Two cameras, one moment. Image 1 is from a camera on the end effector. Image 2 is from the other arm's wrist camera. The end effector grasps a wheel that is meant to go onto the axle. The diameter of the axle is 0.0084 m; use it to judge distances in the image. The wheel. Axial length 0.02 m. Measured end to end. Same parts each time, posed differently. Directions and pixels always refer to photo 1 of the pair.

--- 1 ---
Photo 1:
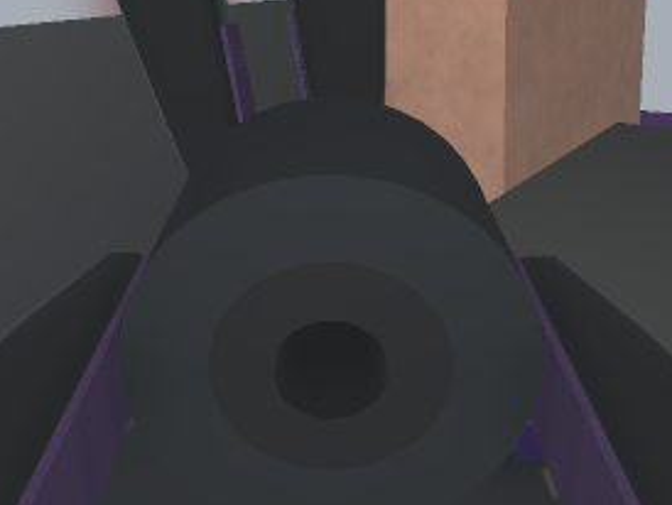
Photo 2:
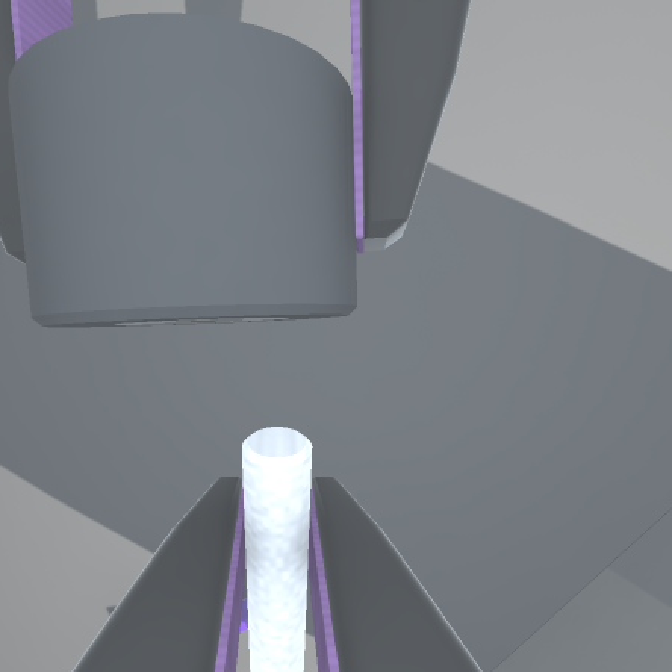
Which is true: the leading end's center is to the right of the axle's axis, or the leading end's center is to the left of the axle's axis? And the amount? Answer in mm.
7.7 mm right
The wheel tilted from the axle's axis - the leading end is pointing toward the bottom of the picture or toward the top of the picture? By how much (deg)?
17° up
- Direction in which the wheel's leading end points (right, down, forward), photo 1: [0.01, -0.30, 0.95]

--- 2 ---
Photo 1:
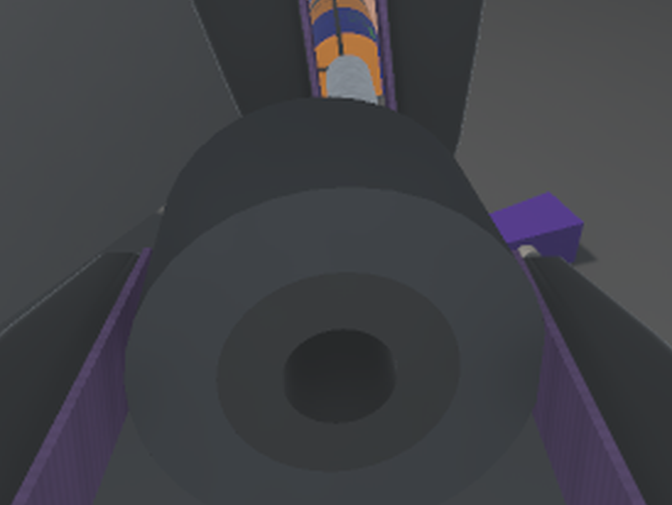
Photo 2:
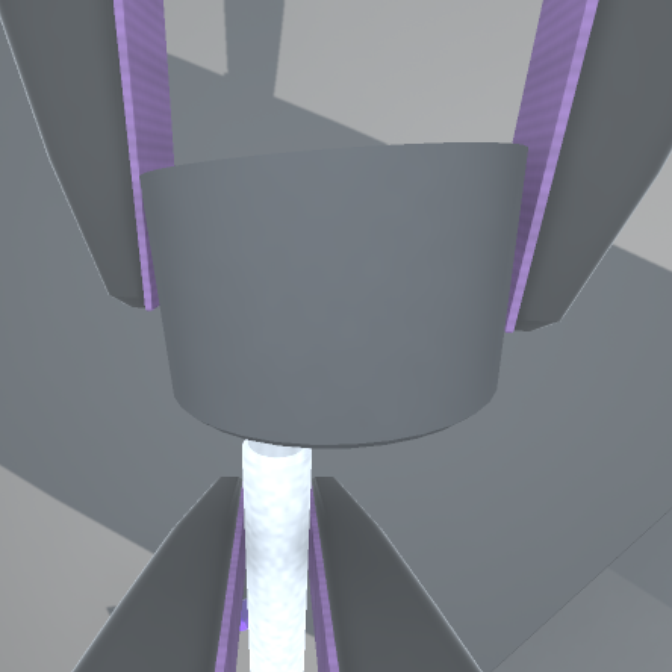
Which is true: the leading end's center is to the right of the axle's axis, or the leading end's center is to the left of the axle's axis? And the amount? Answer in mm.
5.5 mm left
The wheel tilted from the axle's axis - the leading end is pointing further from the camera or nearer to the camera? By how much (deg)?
2° nearer
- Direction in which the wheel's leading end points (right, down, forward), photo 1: [-0.08, -0.35, 0.93]

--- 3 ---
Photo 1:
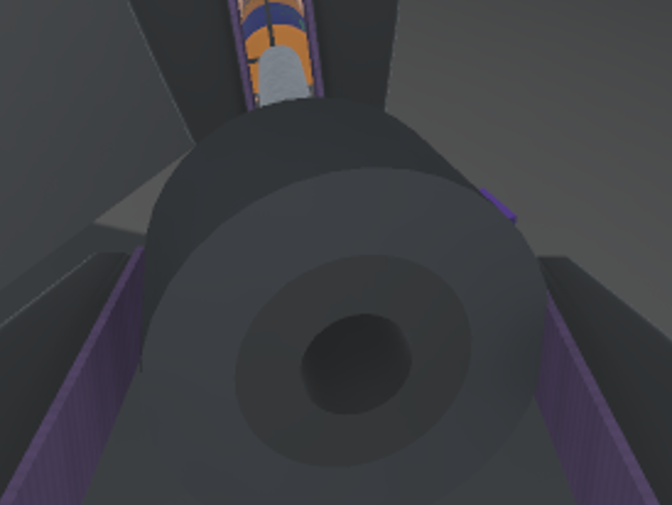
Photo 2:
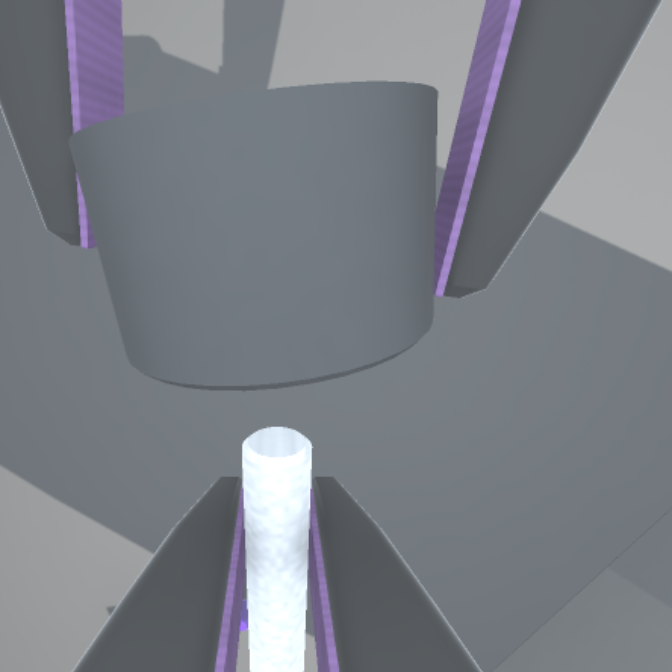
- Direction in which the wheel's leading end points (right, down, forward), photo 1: [-0.22, -0.28, 0.94]

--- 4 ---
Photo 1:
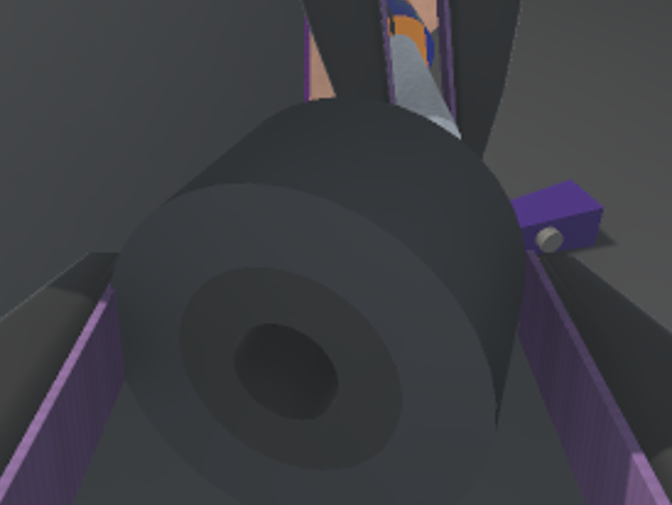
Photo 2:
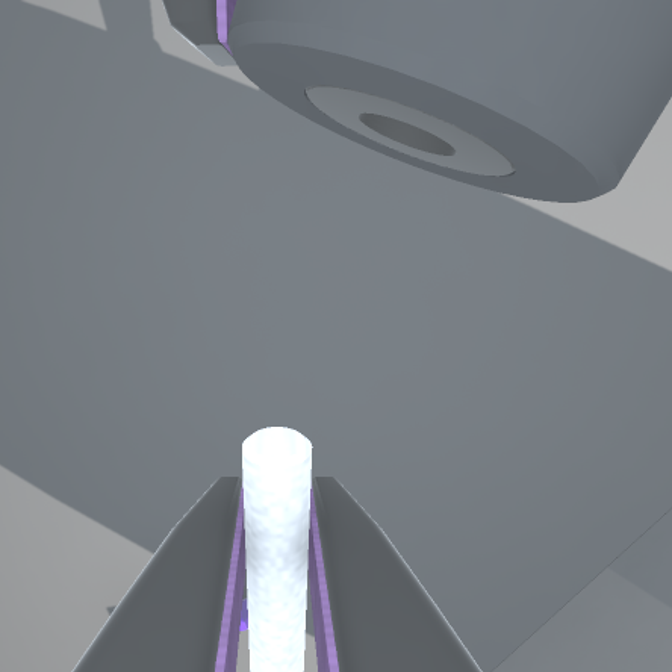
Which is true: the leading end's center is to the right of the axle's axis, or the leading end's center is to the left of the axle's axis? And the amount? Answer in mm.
10.6 mm left
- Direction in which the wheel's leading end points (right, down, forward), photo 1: [0.35, -0.34, 0.87]

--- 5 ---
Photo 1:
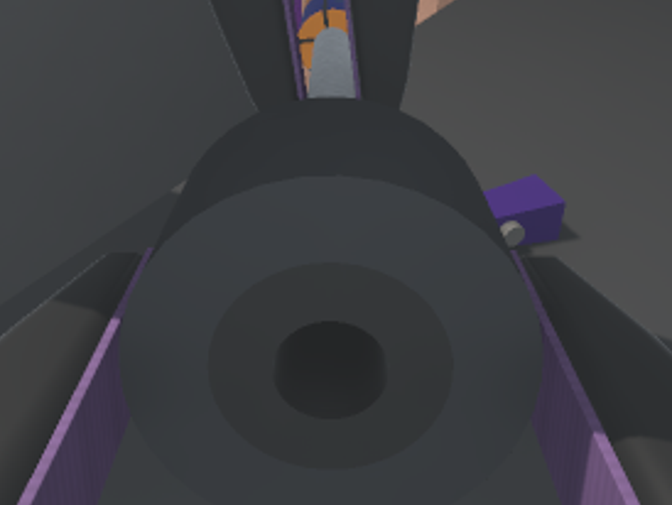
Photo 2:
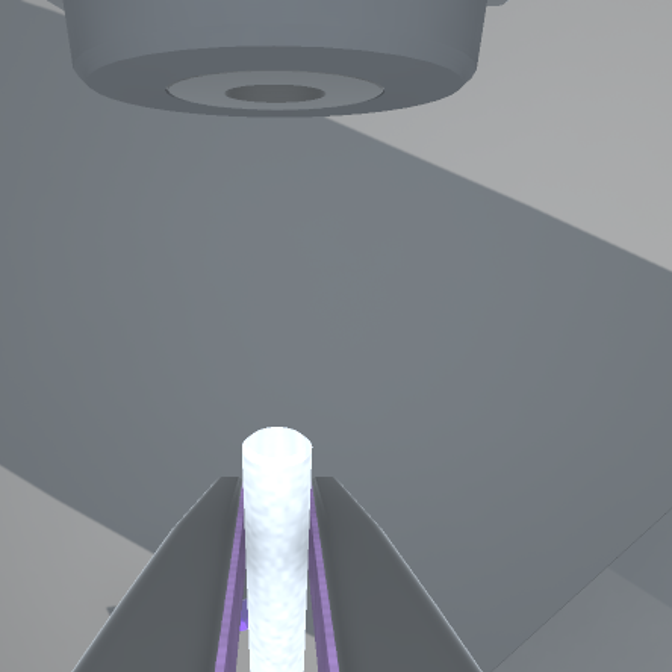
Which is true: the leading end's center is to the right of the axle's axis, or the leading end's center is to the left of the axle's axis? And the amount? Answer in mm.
0.2 mm right
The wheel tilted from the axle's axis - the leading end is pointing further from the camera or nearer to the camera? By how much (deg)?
0°
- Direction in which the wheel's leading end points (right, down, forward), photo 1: [0.01, -0.31, 0.95]
